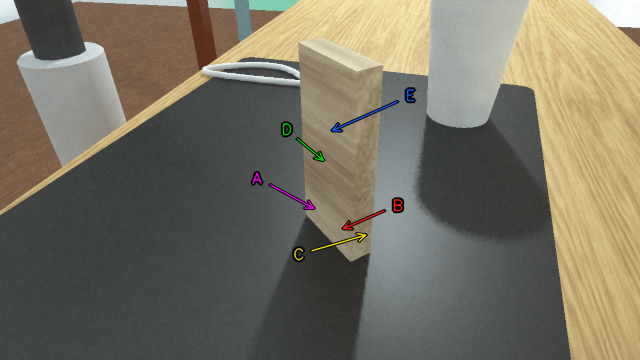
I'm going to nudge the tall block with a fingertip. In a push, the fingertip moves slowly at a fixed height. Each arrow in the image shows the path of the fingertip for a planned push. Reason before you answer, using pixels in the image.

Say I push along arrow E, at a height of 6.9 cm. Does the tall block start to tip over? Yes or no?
Center of mass: (337, 155)
Path: (397, 101) to (332, 130)
The push is 6.9 cm up, and the edge of the base is 0.7 cm past the center of mass.
Tipping takes table friction over about 0.1, and most tables have more.
Answer: Yes
